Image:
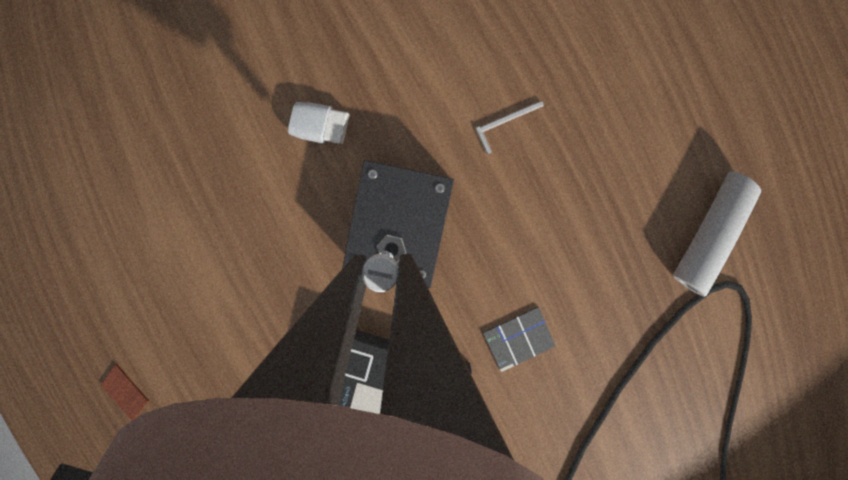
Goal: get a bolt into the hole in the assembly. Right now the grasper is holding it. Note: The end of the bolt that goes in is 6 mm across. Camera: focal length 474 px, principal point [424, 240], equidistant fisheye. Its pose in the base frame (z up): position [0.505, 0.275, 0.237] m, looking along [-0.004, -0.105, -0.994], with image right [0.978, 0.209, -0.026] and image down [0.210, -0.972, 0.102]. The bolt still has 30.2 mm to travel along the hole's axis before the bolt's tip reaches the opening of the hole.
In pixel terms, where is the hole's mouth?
[391, 249]

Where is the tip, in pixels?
[385, 258]

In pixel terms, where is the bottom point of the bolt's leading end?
[385, 265]

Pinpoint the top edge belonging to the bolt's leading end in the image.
[385, 250]

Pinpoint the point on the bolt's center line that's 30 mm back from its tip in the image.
[381, 270]

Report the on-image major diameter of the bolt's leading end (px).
15 px

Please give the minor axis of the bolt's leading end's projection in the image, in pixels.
15 px

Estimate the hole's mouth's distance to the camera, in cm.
21.3 cm

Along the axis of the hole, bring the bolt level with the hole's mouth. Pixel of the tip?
[392, 248]

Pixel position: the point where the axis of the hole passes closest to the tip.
[384, 258]

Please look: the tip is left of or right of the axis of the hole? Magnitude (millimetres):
right, 0.5 mm

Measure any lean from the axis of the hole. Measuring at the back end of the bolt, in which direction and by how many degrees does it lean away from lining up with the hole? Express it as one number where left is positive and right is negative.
-4°

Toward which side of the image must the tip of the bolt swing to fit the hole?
Right

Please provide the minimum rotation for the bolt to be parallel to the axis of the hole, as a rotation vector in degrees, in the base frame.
[1, -3, 0]

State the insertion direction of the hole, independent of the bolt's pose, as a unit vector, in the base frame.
[0.00, 0.00, -1.00]
